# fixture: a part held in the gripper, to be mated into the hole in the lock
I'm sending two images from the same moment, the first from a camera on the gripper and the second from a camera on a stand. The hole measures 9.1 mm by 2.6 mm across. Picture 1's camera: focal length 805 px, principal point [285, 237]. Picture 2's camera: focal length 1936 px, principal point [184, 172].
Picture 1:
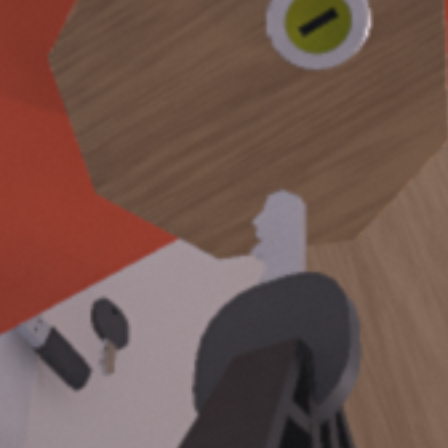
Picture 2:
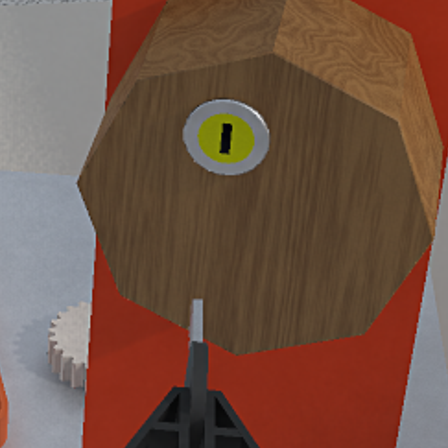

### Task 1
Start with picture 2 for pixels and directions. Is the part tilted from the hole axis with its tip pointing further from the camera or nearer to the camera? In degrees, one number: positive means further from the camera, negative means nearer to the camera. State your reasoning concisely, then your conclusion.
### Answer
Tip at [196, 304]
30 mm back along its center line: [194, 397]
If it were straight, that would be at [175, 380]
The difference has a component of 13.4 px further from the camera
At about 3.54 px/mm, that's 13.4 / 3.54 = 3.8 mm
Its back end leans asin(3.8 / 30) = 7° that way, so its tip points nearer to the camera
Answer: -7
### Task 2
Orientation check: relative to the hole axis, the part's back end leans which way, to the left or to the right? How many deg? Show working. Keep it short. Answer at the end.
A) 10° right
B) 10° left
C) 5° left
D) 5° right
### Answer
Tip at [196, 304]
30 mm back along its center line: [194, 397]
If it were straight, that would be at [175, 380]
The difference has a component of 22.9 px to the right
At about 4.48 px/mm, that's 22.9 / 4.48 = 5.1 mm
Its back end leans asin(5.1 / 30) = 10° that way, so its tip points to the left
Answer: A
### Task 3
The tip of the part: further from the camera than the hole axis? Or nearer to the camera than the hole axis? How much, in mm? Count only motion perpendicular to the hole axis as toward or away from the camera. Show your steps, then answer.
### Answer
Picture 2: tip at [196, 304], hole at [226, 138]
Picture 1: tip at [279, 197], hole at [318, 22]
Let g be the gap along the axis, d the offset away from picture 2's camera, and s the offset to the right in picture 2
s ≈ 4.0 mm
In picture 2 it looks 39.4 mm out along the axis: 0.51 g + 0.86 d - 0.01 s = 39.4
In picture 1 it looks -11.6 mm across the axis (right is positive): -0.98 d + 0.2 s = -11.6
Solving: g = 56.0 mm, d = 12.7 mm
Answer: 12.7 mm further
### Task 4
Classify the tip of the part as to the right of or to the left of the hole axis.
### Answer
right
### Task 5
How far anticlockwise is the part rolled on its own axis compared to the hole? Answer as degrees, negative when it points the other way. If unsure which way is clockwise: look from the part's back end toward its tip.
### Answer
-3
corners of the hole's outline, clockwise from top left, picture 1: [297, 28], [333, 6], [339, 16], [303, 37]
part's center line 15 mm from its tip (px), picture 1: [277, 266]
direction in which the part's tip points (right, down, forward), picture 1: [0.01, -0.74, 0.67]
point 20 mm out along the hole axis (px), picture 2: [214, 178]
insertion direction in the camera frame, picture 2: [0.16, -0.51, 0.85]
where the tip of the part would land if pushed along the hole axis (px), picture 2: [229, 183]
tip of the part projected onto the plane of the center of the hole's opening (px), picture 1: [272, 60]
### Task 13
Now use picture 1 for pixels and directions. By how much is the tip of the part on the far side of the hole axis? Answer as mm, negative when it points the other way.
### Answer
7.5
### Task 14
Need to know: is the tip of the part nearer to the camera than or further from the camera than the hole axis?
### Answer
further
